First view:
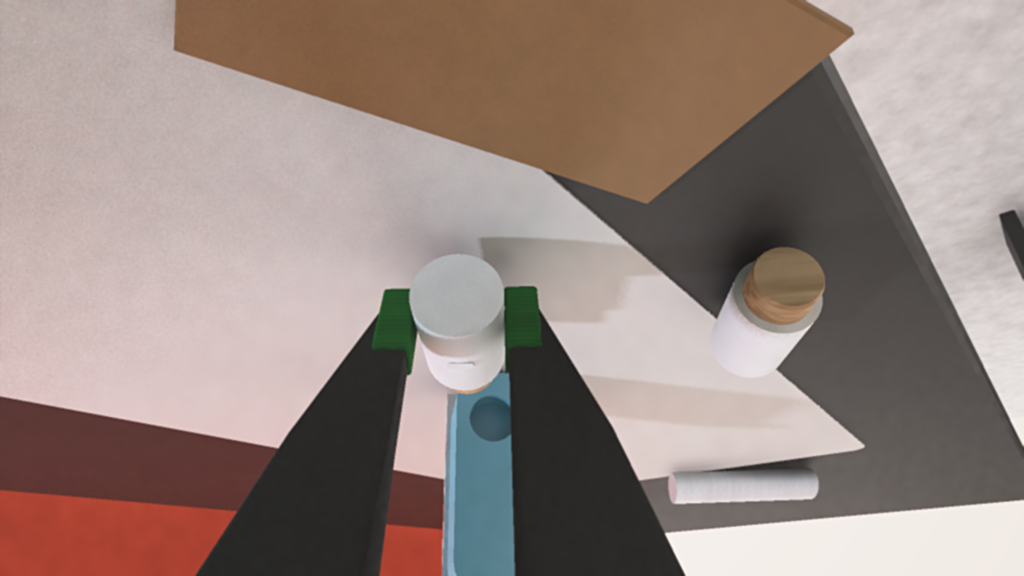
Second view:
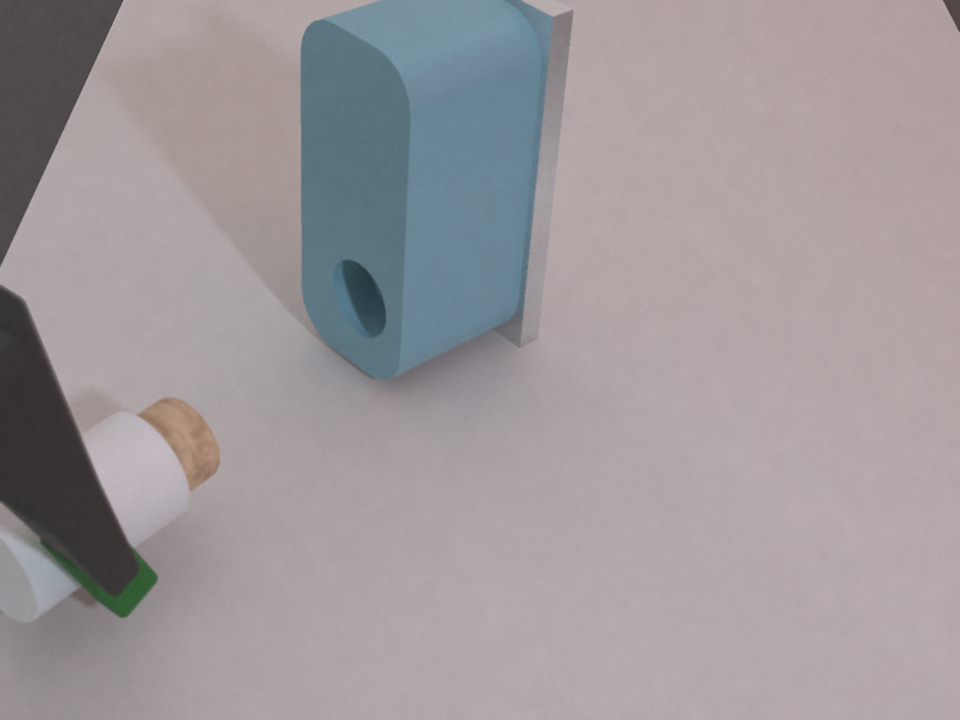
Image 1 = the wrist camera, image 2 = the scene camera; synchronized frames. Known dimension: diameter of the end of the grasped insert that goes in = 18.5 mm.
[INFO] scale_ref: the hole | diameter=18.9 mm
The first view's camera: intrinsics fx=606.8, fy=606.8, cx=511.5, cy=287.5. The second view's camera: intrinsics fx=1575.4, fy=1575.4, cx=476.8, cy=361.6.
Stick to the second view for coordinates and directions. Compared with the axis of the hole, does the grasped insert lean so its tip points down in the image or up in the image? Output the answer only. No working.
up

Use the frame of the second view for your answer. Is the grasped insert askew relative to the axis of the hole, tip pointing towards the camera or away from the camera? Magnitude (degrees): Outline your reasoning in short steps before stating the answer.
If it were straight, the grasped insert would be seen about 66° from end-on
It's seen about 62° from end-on
Its rear end leans 66 - 62 = 4° towards the camera, so its tip points away from the camera
Answer: away, 4°

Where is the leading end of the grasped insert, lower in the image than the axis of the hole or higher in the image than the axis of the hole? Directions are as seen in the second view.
lower

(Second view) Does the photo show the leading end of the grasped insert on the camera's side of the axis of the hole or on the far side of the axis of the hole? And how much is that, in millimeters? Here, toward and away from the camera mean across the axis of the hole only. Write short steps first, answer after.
The second view: tip at (189,435), hole at (359,299)
The first view: tip at (467,367), hole at (493,418)
Let g be the gap along the axis, d the offset away from the second view's camera, and s the offset downward in the second view
s ≈ 11.1 mm
In the second view it looks 42.2 mm out along the axis: 0.85 g + 0.53 d - 0.01 s = 42.2
In the first view it looks 10.8 mm out along the axis: 0.29 g + 0.89 d + 0.35 s = 10.8
Solving: g = 56.4 mm, d = -10.6 mm
Answer: camera's side, 10.6 mm
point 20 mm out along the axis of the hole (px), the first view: (499,403)
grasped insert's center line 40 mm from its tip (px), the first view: (458,308)
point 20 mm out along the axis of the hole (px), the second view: (287,331)
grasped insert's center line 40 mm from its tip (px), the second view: (28,544)
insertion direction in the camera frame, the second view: [0.73, -0.37, 0.57]
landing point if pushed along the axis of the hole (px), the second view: (402,333)
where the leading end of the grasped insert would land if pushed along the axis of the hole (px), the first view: (455,415)
